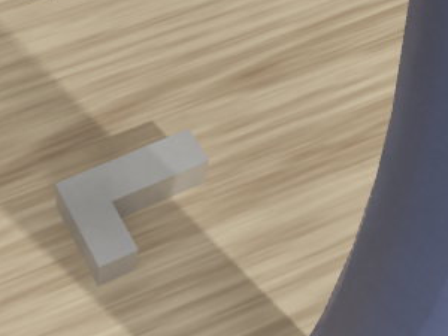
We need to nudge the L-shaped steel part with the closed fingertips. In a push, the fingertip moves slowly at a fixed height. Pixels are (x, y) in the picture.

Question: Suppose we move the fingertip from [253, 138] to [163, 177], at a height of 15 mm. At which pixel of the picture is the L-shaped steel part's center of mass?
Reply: [124, 199]

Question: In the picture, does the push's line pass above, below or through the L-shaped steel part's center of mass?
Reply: Through it

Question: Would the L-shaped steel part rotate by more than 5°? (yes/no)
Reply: no
